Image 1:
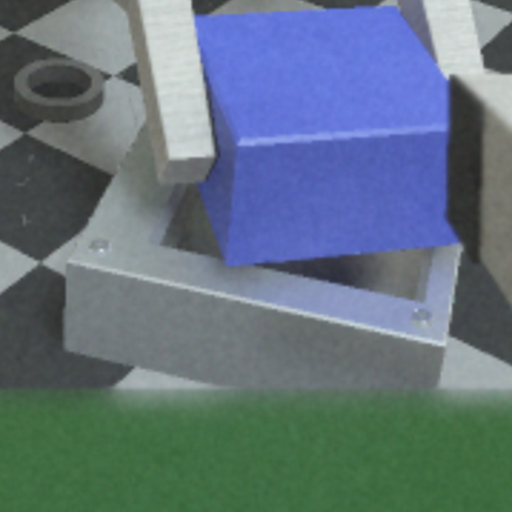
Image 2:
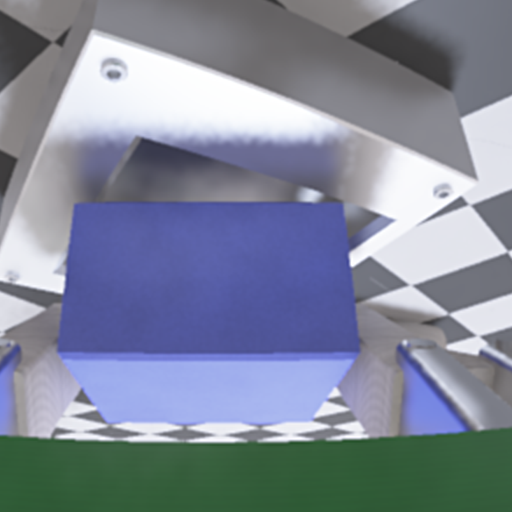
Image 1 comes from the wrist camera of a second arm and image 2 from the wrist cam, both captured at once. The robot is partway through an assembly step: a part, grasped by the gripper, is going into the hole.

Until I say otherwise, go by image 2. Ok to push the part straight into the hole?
No. Turn the part 27 degrees clockwise, as seen from its rear end. Then guide it straight in.
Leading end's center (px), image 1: (310, 186)
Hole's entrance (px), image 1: (309, 192)
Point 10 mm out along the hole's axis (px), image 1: (314, 155)
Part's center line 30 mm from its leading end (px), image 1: (323, 71)
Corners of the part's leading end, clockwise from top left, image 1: (181, 132), (378, 118), (452, 245), (229, 266)
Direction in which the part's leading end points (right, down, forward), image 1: [-0.06, 0.88, 0.47]
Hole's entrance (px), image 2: (211, 248)
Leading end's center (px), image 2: (208, 261)
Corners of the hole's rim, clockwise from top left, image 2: (142, 144), (385, 221), (253, 312), (60, 271)
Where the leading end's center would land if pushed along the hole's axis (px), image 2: (208, 250)
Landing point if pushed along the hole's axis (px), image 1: (309, 195)
